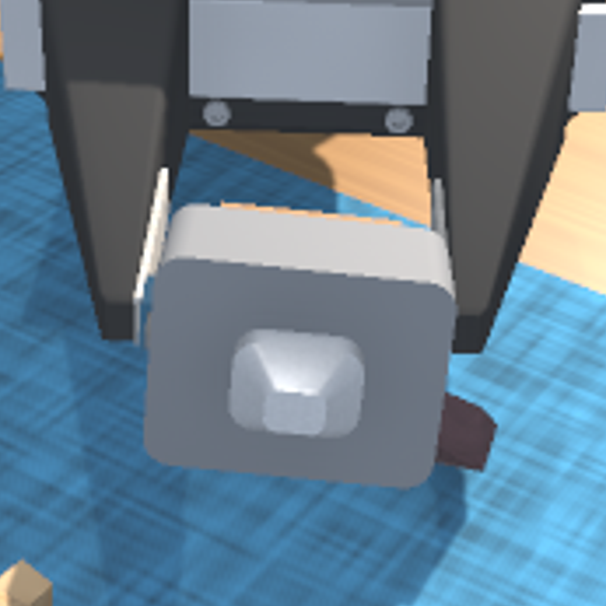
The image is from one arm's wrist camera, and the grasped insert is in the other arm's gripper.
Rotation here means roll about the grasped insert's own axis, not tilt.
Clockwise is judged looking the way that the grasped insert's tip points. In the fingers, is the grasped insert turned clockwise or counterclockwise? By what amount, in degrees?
counterclockwise, 4.1 degrees

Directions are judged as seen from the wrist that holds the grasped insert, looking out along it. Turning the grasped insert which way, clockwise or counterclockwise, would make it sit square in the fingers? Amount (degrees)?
clockwise, 4.1 degrees

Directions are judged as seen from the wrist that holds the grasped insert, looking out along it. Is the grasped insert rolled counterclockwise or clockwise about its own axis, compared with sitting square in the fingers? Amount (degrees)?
counterclockwise, 4.1 degrees

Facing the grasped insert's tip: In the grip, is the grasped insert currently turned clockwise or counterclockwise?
clockwise
